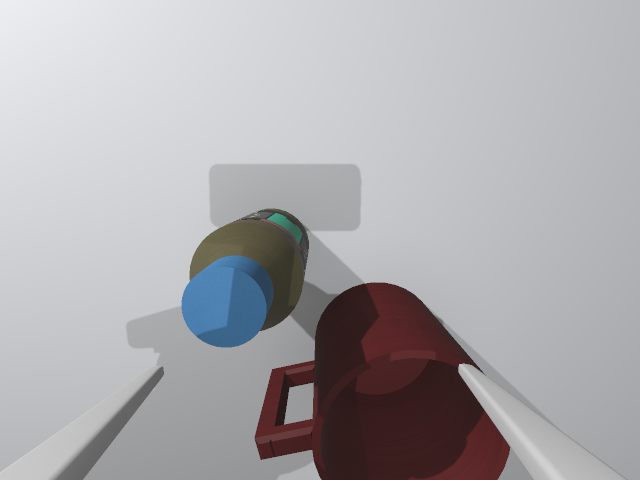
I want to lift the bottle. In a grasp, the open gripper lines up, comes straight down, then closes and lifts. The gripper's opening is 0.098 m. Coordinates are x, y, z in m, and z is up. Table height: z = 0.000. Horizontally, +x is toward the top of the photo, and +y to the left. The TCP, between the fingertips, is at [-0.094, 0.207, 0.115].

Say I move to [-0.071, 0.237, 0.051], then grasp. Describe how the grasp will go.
It's held firmly, and lifts cleanly.

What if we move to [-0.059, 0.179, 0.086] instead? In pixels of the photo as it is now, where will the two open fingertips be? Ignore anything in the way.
[258, 249] and [504, 247]

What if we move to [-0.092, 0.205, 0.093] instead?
[193, 335] and [440, 332]

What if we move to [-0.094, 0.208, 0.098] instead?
[179, 346] and [436, 344]

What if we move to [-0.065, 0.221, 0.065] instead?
[178, 254] and [389, 252]
